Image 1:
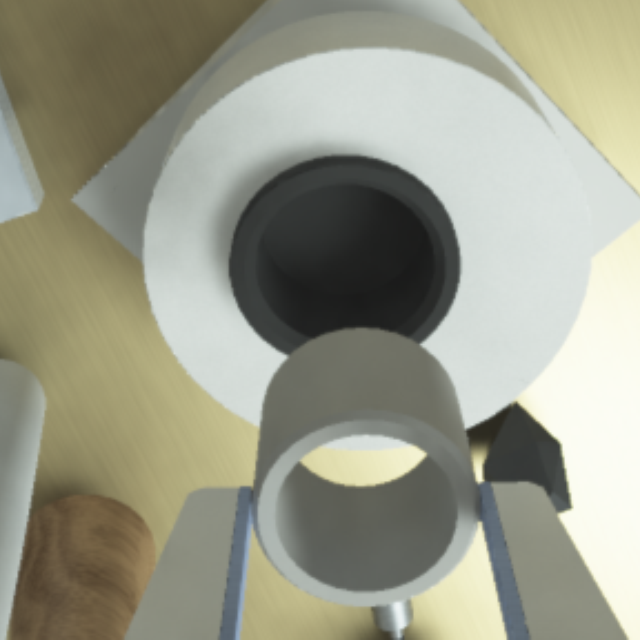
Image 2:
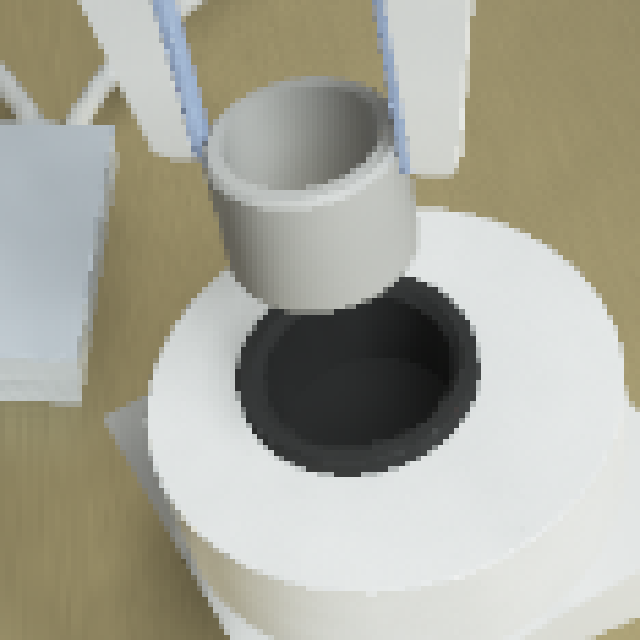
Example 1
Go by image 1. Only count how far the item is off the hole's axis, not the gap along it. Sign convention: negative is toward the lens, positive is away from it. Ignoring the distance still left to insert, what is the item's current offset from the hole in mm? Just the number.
5
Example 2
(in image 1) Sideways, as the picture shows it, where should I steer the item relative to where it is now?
Further left
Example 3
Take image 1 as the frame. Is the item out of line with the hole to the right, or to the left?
right
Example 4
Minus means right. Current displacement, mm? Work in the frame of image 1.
-1 mm
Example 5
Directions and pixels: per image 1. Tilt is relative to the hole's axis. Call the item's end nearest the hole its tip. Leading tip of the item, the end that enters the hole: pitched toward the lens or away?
Away
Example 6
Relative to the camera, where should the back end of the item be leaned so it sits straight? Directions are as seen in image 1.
Away from the camera
